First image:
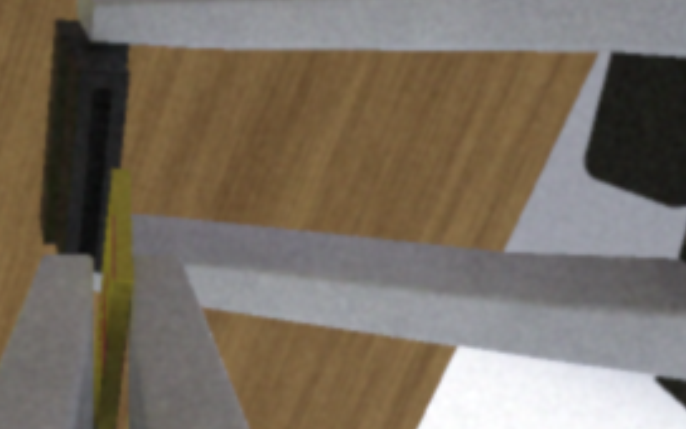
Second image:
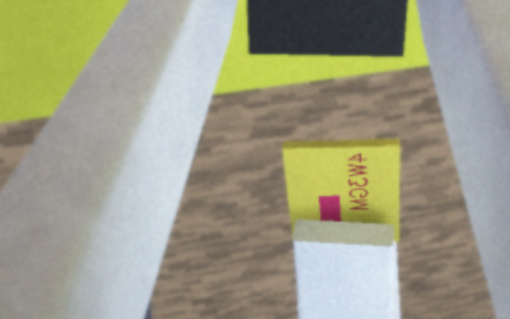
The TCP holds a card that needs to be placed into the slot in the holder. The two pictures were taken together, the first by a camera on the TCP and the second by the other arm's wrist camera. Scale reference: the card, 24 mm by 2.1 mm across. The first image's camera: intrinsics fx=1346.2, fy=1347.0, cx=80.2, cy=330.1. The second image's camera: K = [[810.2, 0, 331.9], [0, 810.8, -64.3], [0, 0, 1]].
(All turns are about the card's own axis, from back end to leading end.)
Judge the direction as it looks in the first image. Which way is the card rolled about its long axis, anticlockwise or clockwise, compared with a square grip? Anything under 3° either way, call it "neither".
Clockwise
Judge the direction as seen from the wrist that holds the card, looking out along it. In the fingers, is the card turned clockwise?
Yes
